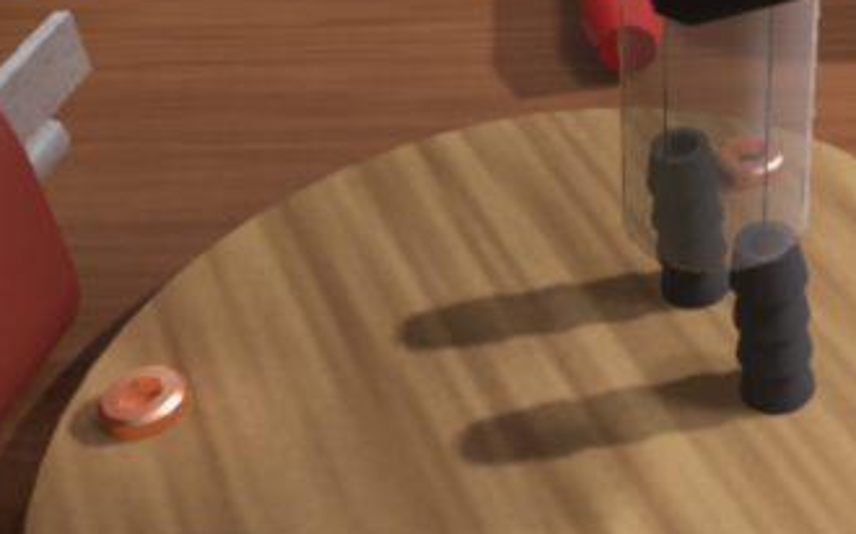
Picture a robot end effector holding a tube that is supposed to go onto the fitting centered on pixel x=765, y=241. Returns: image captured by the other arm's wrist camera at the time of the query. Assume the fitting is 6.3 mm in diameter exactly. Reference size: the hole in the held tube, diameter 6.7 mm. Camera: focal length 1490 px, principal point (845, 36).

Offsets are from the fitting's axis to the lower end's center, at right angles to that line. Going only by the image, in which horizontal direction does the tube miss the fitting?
Leftward

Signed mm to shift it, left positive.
-3.4 mm

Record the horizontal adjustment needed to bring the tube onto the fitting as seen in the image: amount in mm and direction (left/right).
3.4 mm right

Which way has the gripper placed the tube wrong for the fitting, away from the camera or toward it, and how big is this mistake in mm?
Toward the camera, 10.5 mm.

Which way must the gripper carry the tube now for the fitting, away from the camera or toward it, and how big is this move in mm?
Away from the camera, 10.5 mm.

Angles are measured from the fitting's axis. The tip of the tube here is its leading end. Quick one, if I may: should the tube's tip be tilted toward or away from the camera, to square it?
Away

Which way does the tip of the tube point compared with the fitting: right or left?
Left

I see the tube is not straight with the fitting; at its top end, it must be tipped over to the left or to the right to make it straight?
It must be tipped to the left.

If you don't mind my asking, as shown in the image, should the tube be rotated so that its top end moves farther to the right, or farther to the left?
Its top end should move 6° farther to the left.
